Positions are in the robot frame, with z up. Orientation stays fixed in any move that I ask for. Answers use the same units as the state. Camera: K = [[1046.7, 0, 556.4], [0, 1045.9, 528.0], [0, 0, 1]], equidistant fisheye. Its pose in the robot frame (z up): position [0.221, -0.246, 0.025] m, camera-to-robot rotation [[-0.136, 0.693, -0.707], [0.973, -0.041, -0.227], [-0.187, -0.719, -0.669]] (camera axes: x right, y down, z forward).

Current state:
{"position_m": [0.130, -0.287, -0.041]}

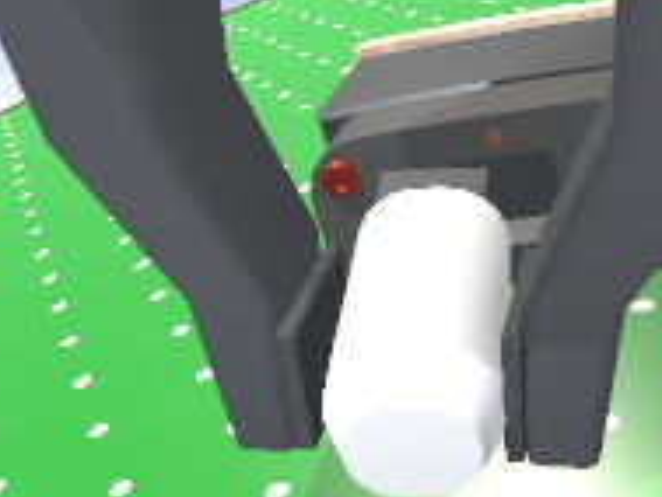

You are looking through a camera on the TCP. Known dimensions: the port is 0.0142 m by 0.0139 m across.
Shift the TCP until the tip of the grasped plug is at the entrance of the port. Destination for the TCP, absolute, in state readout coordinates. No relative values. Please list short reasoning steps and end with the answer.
Now at [0.130, -0.287, -0.041]
Move by [-0.007, 0.008, -0.003]
x: 0.130 - 0.007 = 0.123
y: -0.287 + 0.008 = -0.279
z: -0.041 - 0.003 = -0.044
Answer: [0.123, -0.279, -0.044]
